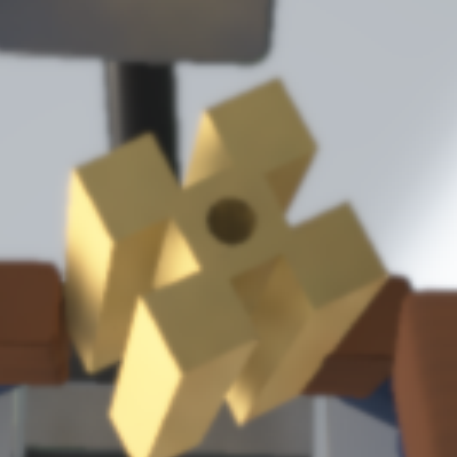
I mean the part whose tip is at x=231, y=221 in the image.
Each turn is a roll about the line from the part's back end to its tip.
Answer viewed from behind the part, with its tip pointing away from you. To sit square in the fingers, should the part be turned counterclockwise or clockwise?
counterclockwise
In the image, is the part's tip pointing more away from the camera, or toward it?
toward
